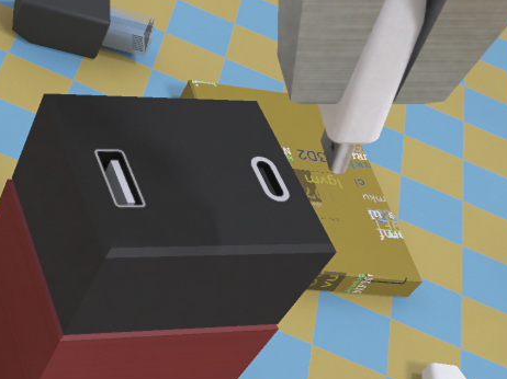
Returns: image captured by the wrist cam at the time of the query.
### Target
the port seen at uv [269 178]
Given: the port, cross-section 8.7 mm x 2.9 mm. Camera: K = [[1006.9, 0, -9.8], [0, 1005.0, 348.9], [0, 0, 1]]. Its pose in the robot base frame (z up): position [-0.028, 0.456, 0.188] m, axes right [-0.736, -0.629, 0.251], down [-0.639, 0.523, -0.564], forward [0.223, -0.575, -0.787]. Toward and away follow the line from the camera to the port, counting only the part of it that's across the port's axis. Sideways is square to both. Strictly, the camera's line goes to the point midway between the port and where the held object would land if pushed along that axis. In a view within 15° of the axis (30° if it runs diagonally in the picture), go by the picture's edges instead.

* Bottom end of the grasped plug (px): (332, 156)
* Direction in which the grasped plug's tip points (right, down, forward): [0.00, 0.62, 0.79]
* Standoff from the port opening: 22.4 mm
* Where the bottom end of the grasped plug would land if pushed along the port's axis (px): (262, 252)
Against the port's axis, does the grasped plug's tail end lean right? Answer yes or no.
No
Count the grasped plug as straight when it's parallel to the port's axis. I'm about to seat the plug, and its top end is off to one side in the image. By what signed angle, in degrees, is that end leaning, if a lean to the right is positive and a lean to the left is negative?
-13.5°
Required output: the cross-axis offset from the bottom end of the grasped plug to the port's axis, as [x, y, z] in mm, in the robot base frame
[8.4, -16.9, 0.0]
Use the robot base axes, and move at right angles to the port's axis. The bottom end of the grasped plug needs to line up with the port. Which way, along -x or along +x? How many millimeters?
8.4 mm +x
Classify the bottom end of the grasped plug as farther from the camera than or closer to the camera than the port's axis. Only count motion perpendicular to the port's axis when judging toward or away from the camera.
Closer
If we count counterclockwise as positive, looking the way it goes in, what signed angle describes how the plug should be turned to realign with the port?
14.2°
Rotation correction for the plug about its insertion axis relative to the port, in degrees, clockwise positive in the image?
-14.2
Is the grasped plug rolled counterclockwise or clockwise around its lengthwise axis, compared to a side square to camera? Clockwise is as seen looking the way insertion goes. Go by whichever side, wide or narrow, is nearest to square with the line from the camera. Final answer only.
Counterclockwise
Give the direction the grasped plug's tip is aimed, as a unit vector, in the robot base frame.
[-0.22, -0.13, -0.97]
